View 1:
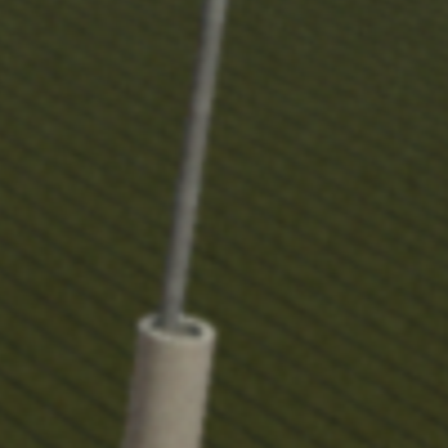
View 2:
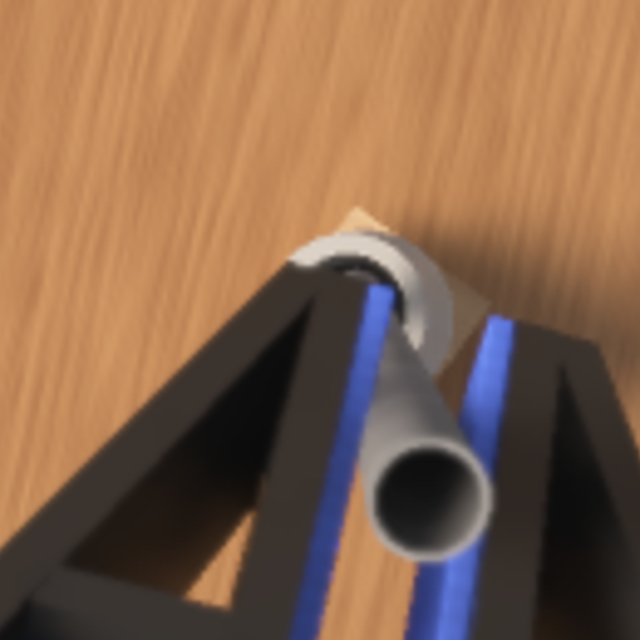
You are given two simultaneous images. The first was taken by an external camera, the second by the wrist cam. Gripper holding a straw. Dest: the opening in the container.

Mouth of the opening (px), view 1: (177, 328)
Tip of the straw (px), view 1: (167, 327)
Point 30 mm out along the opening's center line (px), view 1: (197, 176)
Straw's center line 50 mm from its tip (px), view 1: (205, 68)
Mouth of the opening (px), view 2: (346, 312)
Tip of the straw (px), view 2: (356, 292)
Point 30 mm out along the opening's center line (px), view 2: (336, 308)
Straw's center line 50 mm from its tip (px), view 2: (366, 321)
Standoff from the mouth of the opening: 0 mm
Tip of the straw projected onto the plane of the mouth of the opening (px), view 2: (357, 292)
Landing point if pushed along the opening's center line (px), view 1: (167, 328)
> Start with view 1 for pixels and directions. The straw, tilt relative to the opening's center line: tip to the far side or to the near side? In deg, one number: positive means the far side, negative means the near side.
-4
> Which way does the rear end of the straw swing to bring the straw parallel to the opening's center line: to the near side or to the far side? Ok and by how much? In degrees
Near side, 4°
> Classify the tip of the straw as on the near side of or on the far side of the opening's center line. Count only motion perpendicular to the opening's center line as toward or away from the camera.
Near side
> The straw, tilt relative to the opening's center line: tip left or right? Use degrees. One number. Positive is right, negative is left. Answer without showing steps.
0
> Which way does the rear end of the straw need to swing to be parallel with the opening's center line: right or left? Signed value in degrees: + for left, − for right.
0
